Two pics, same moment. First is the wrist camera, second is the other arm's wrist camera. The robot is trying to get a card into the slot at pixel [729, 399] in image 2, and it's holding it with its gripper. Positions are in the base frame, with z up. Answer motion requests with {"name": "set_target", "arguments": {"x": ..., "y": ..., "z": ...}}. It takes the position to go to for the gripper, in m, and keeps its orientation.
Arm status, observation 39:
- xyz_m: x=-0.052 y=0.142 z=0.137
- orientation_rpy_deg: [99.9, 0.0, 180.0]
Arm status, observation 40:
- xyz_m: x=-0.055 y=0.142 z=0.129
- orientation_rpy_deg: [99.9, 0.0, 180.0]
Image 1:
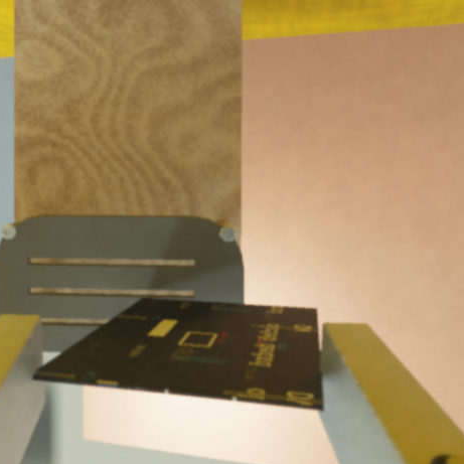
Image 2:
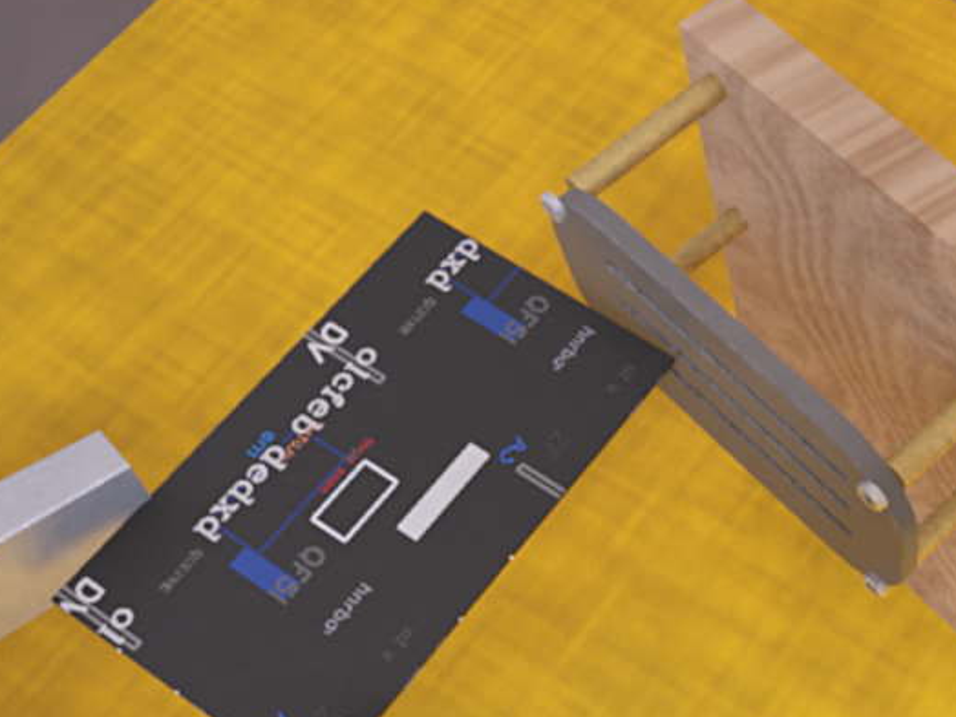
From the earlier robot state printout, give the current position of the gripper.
x=-0.055 y=0.142 z=0.129
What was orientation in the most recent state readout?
[99.9, 0.0, 180.0]
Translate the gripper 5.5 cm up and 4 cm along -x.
{"name": "set_target", "arguments": {"x": -0.095, "y": 0.142, "z": 0.184}}
